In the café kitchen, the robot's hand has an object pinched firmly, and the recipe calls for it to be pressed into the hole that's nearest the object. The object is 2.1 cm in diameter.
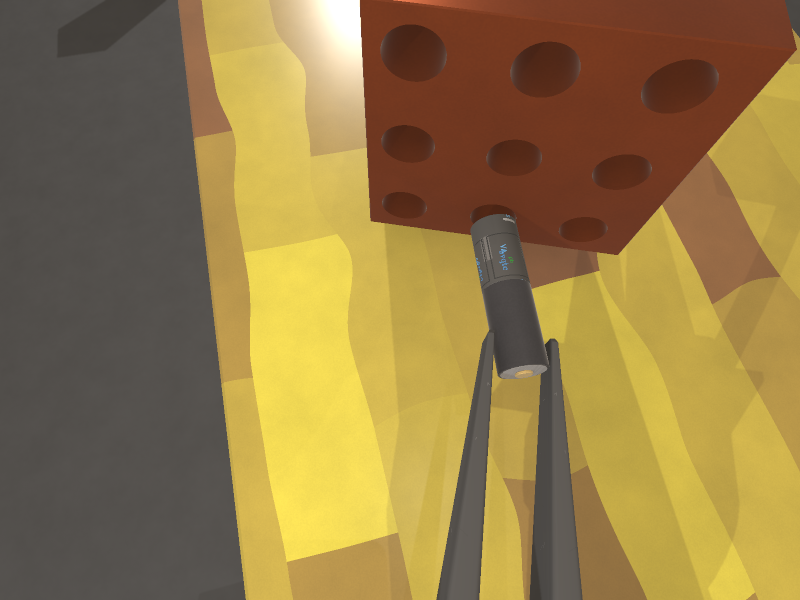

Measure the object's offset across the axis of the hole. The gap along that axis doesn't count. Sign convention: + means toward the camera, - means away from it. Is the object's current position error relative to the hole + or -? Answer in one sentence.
The error is +.
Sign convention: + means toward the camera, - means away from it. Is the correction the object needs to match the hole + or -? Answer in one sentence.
The correction is -.
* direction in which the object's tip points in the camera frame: [-0.10, -0.91, 0.41]
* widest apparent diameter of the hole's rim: 46 px
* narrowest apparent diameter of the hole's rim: 26 px
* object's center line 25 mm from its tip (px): [502, 274]
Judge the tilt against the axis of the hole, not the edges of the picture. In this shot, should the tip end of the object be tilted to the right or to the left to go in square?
It should be tilted to the right.
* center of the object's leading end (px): [492, 226]
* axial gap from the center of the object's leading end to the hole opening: 6.3 mm
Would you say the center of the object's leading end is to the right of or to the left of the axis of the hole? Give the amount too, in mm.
0.2 mm right
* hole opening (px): [493, 217]
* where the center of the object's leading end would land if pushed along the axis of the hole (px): [493, 214]
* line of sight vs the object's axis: 59°
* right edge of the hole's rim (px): [516, 219]
